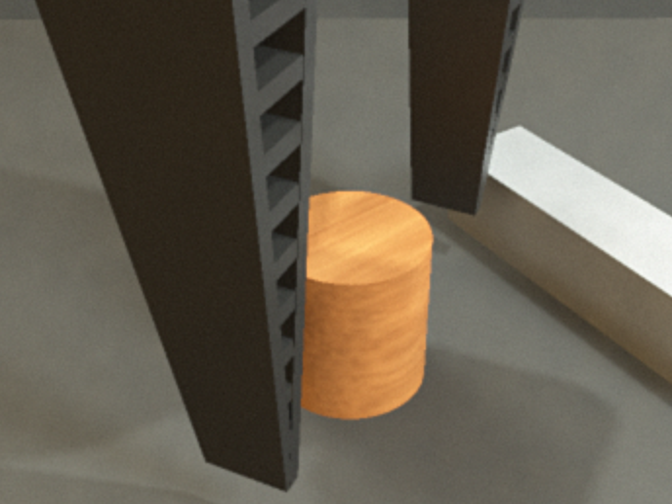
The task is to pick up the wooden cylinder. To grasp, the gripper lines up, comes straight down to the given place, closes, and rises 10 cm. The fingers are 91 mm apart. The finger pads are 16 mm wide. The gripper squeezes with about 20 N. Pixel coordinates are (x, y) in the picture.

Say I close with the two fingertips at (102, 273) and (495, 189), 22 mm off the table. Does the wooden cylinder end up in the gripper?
No
